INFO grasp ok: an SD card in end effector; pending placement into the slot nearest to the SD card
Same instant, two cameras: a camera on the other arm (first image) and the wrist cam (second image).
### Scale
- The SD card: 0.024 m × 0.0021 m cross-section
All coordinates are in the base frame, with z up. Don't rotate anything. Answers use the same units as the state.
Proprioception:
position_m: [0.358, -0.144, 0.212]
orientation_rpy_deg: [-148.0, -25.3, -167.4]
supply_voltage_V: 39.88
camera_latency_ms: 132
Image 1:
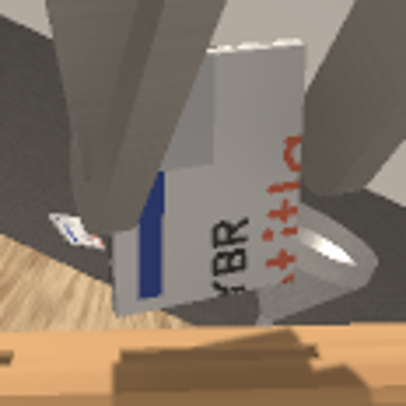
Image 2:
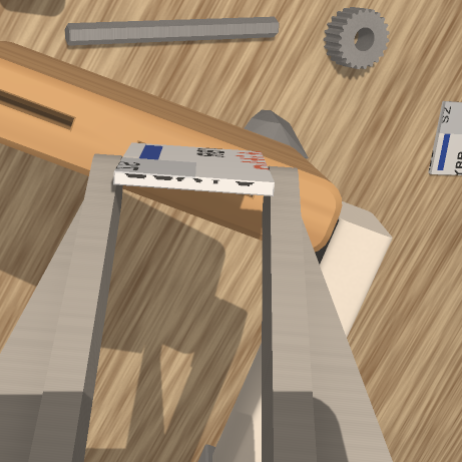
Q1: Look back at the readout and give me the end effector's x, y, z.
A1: [0.358, -0.144, 0.212]
